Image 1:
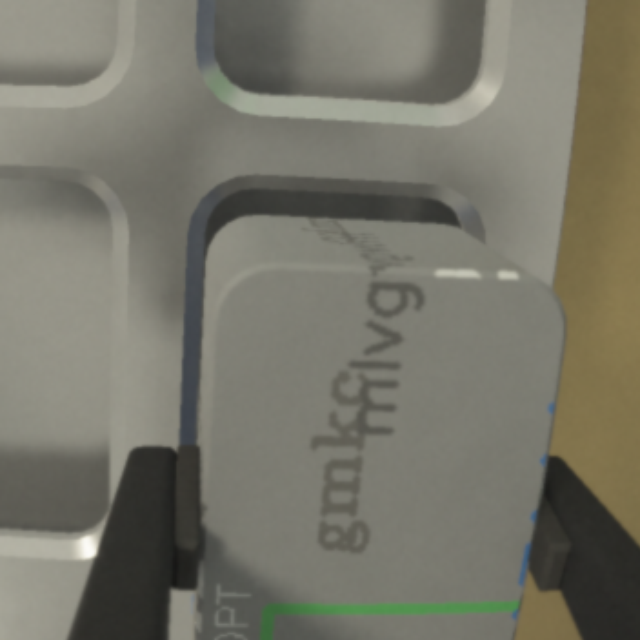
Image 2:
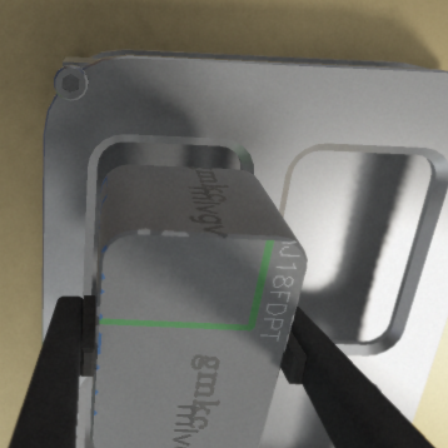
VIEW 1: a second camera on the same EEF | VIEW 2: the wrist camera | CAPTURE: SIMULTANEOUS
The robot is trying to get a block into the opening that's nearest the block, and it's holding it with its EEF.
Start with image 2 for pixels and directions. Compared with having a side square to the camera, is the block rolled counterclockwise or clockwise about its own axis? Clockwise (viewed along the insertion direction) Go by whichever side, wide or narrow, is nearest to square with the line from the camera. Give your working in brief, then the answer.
Across its leading end, its midline runs from [99, 270] to [242, 276]
Square to the camera, that would run from [100, 286] to [242, 260]
So it's rolled about 15° clockwise
=> Clockwise
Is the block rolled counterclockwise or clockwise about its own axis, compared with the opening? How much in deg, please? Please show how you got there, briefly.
Across its leading end, its midline runs from [99, 270] to [242, 276]
Matched to the opening, that would run from [99, 270] to [242, 276]
So it's rolled about 0°
=> 0 deg
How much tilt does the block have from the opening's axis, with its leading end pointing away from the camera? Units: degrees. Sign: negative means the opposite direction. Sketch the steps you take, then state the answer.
If it were straight, the block would be seen about 29° from end-on
It's seen about 34° from end-on
Its back end leans 34 - 29 = 5° away from the camera, so its leading end points toward the camera
=> -5
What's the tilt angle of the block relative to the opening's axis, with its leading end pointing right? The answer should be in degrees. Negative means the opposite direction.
2
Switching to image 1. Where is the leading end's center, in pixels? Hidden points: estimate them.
[334, 429]
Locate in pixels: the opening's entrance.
[326, 390]
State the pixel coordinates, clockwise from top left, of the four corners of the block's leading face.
[212, 216], [483, 230], [434, 608], [194, 606]
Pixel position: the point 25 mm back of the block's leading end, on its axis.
[373, 531]
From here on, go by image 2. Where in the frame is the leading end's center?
[170, 273]
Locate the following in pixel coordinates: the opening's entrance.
[163, 250]
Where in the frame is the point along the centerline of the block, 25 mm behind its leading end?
[187, 359]
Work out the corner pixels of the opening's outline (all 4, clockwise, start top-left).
[98, 142], [248, 149], [218, 343], [89, 338]
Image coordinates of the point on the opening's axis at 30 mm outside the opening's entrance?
[183, 327]
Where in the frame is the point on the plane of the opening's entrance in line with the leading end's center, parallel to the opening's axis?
[164, 250]
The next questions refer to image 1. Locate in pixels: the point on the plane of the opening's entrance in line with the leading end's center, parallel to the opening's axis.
[323, 390]
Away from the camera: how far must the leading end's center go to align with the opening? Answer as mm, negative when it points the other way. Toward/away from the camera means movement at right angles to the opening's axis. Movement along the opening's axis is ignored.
0.1
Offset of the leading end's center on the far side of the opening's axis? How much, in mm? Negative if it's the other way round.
-0.1
